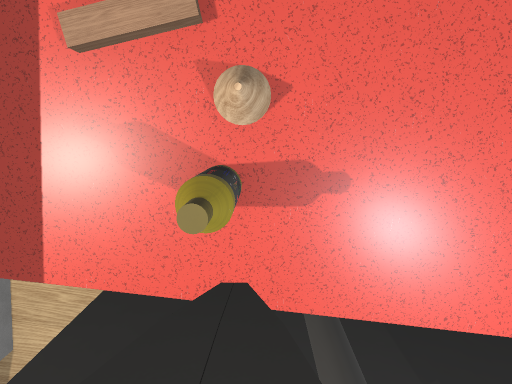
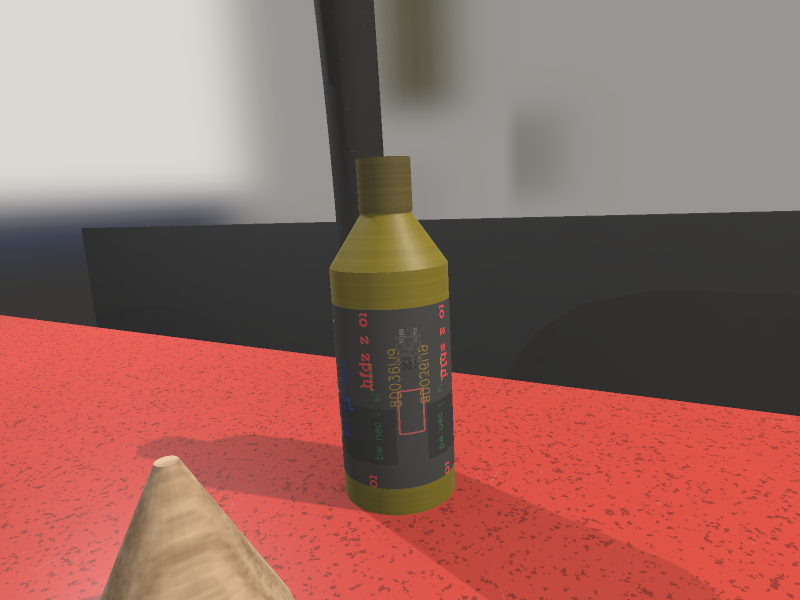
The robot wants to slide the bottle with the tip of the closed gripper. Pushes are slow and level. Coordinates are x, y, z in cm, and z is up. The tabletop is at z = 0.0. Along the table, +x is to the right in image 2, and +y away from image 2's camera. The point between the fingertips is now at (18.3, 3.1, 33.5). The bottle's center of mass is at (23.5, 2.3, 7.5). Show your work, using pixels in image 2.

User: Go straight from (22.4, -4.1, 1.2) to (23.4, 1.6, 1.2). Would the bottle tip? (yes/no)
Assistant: Center of mass: (393, 359)
Path: (373, 533) to (397, 470)
The push is 1.2 cm up, and the edge of the base is 3.1 cm past the center of mass.
Tipping takes table friction over about 2.6, and most tables have less.
Answer: no
